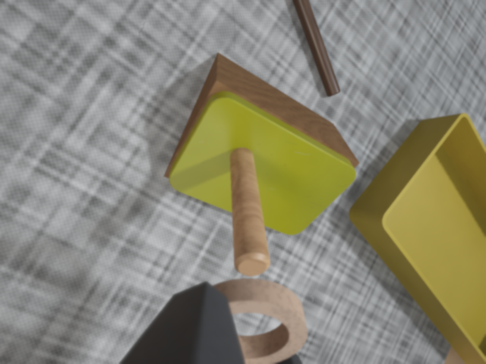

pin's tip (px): (252, 267)
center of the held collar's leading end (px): (246, 314)
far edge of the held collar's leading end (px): (249, 343)
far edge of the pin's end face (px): (253, 276)
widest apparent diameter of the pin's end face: 29 px
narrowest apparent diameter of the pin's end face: 17 px
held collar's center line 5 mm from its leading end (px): (246, 332)
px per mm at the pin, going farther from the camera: 2.0
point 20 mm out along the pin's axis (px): (259, 337)
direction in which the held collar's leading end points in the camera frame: [-0.01, -0.55, 0.84]
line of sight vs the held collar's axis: 58 deg

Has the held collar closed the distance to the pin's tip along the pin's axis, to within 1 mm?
no
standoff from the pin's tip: 13.4 mm
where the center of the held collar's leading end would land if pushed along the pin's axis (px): (243, 270)

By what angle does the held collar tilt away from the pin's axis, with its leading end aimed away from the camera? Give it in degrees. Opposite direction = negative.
5

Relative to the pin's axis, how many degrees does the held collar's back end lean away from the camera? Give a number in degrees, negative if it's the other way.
-5

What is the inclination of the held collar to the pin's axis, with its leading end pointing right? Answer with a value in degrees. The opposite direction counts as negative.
3

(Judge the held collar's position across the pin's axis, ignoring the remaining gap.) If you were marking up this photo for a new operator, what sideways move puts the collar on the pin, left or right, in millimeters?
Right, 2.7 mm

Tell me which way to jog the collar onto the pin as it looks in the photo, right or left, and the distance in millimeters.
Right, 2.7 millimeters
